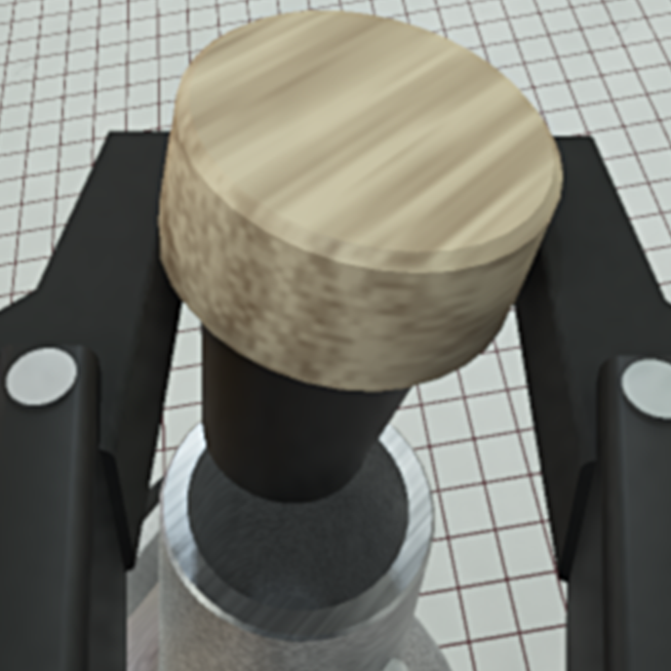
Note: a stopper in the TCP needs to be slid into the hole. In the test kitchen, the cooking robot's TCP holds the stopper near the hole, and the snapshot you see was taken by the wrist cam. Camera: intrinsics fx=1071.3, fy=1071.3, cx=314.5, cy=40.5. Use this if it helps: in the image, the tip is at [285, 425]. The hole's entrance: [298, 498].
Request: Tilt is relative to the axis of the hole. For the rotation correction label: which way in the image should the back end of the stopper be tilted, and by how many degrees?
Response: Left, 6°
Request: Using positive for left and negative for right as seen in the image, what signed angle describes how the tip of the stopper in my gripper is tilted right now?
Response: 6°
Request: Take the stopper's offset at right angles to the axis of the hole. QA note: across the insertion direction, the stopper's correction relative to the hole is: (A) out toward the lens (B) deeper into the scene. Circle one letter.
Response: A
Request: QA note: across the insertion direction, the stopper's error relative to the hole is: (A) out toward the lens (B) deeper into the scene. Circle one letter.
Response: B
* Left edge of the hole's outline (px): [188, 484]
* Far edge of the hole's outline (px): [308, 405]
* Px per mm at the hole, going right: 9.8
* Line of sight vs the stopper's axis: 36°
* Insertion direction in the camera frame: [-0.08, 0.82, 0.56]
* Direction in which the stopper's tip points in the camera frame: [-0.19, 0.81, 0.56]
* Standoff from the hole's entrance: 7.5 mm
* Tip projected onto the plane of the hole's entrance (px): [280, 470]
